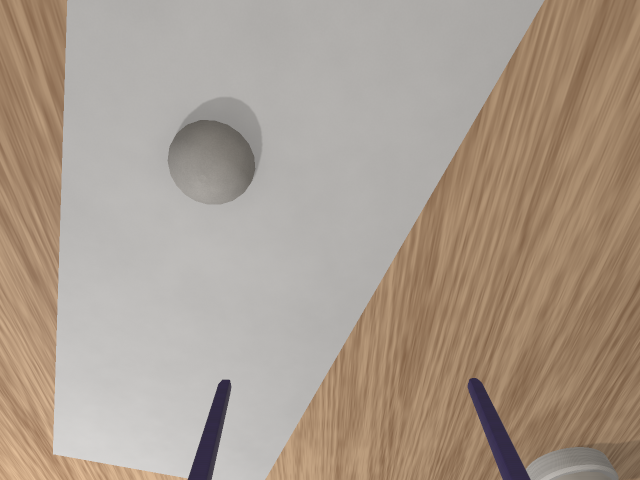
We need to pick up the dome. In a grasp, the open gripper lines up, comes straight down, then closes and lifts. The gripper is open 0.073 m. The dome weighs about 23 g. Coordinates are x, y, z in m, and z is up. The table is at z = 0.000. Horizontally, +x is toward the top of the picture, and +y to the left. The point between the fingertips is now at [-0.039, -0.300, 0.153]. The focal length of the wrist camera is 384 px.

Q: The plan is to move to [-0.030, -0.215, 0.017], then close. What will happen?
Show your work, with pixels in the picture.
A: Open fingertips: [128, 180] and [251, 180]
Their height above the table: 0.017 m
Way in: clear.
The fingers overlap it by 0.010 m from their tips.
They meet a corner or a slope.
That's too steep for friction to hold.
Answer: It slips out of the fingers as they lift.
